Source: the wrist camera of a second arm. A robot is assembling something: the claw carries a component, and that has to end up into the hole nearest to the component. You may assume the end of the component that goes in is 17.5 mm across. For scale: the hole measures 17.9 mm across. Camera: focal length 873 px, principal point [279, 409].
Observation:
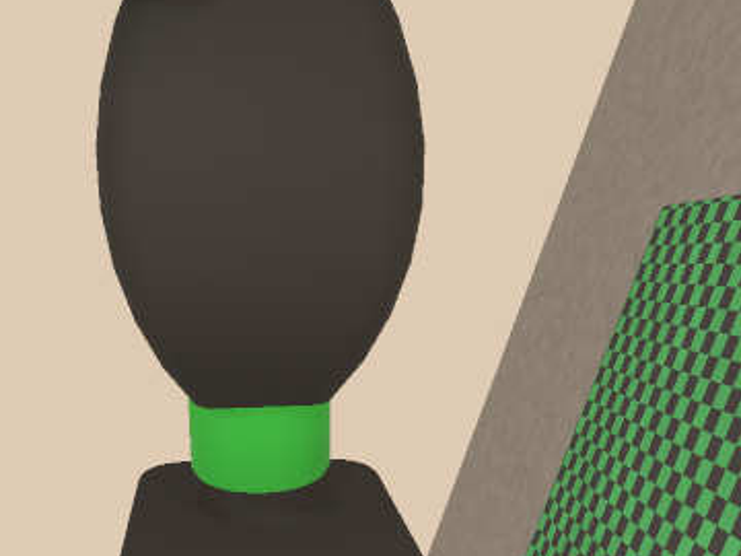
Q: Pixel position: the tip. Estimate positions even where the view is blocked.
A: [260, 466]
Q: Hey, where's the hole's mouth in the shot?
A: [266, 497]
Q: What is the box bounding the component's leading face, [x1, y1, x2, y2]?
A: [195, 443, 326, 492]
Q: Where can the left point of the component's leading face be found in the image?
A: [195, 467]
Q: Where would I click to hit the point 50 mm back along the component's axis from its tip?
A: [251, 40]
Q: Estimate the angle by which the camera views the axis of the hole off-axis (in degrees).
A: 69°
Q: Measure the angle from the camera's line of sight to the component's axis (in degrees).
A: 68°
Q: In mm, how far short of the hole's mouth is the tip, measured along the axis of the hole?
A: 3.2 mm
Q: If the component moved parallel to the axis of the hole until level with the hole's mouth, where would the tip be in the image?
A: [260, 490]
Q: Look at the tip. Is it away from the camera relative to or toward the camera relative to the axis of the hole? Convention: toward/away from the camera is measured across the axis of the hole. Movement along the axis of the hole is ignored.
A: Away
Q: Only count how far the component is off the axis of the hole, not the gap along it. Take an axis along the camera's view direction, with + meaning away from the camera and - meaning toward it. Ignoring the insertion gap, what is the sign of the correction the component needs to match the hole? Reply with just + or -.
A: -
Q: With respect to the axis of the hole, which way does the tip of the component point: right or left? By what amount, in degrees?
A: Right, 1°
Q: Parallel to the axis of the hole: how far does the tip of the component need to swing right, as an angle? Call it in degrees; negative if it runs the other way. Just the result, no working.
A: -1
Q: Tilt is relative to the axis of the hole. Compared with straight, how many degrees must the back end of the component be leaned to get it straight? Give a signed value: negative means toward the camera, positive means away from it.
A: +3°
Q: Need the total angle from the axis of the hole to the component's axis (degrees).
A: 4°
